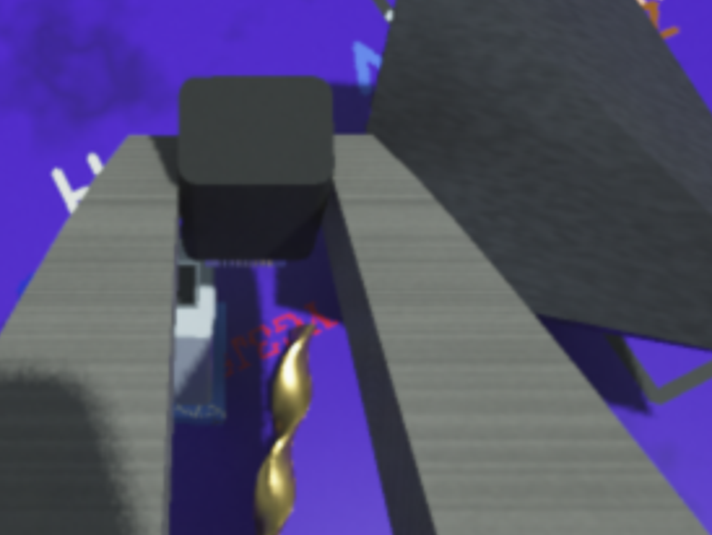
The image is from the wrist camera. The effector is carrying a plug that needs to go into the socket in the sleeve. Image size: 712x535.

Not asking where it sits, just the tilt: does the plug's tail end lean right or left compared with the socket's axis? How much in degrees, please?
0°
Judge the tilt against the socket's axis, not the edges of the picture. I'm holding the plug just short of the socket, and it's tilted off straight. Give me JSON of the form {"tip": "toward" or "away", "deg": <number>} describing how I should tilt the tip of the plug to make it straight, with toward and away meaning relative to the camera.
{"tip": "toward", "deg": 16}
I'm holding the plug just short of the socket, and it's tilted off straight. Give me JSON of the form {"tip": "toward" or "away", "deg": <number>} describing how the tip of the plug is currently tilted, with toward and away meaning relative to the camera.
{"tip": "away", "deg": 16}
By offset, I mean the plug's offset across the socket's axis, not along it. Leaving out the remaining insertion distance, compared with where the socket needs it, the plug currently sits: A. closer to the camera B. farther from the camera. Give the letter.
B
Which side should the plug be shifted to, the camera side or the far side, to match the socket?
The camera side, 2.6 mm.
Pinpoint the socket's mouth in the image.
[156, 284]
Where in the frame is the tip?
[244, 245]
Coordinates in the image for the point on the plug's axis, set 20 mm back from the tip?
[248, 203]
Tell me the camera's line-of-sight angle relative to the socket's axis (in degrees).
30
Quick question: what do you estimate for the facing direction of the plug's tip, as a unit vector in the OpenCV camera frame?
[0.01, 0.34, 0.94]
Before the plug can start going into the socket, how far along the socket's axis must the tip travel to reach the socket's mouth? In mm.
6.9 mm
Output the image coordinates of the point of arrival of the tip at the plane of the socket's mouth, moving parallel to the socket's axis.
[243, 269]
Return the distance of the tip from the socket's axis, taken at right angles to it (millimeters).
13.4
